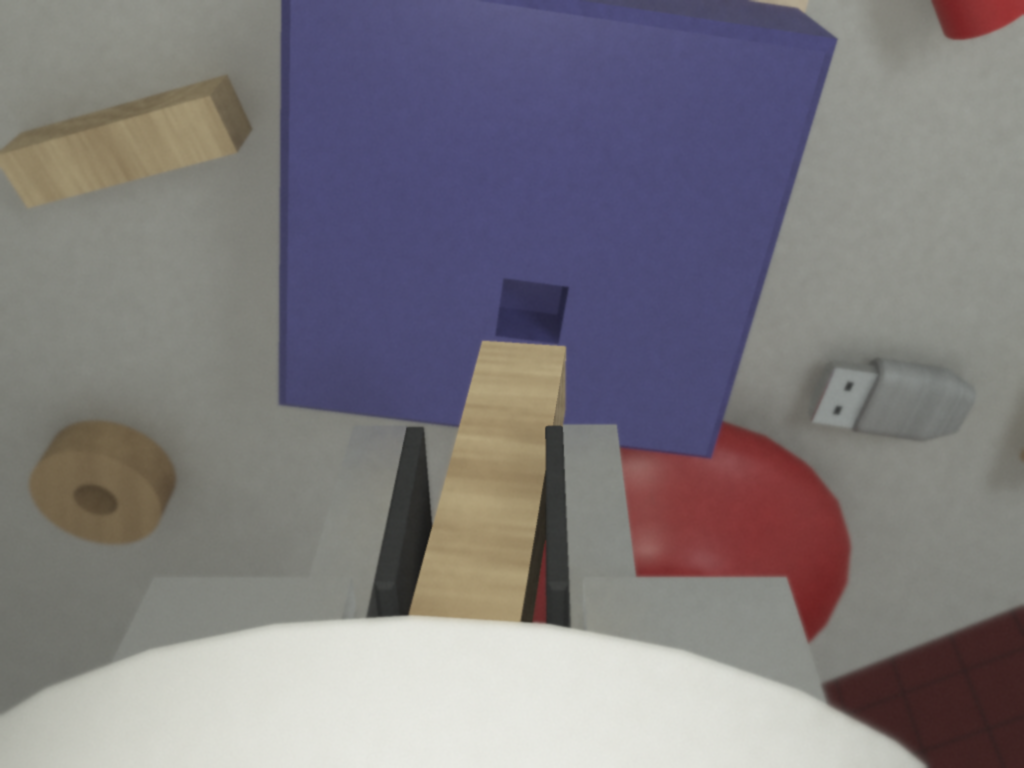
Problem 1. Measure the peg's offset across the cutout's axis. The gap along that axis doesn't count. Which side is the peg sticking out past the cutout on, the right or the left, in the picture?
left
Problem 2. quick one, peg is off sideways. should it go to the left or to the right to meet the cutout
to the right
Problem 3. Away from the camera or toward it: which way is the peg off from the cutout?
toward
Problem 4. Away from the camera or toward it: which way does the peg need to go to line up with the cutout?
away
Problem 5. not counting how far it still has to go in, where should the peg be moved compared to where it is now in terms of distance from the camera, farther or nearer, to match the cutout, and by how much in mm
farther, 9.2 mm
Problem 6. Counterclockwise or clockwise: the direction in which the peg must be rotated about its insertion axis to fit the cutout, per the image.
clockwise
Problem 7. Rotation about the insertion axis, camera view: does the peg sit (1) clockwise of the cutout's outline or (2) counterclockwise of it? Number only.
2
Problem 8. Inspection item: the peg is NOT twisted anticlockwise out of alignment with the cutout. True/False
False
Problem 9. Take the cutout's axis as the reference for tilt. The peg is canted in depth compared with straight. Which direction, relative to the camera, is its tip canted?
Toward the camera
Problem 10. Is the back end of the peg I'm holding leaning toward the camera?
No.
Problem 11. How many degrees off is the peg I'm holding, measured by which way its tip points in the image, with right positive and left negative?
7.1°
